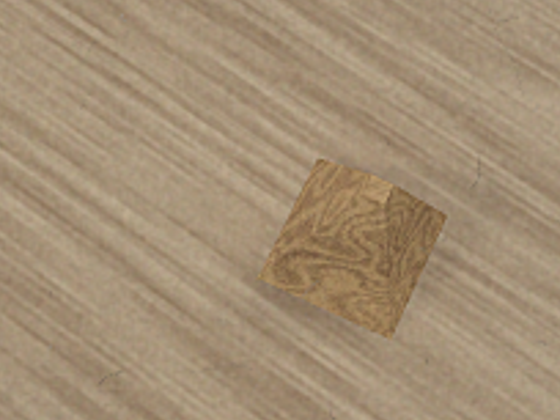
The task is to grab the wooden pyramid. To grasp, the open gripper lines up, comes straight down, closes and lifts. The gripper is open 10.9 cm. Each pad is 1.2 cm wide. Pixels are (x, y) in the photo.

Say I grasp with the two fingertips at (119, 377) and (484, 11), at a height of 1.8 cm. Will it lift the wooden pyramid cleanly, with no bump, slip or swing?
No
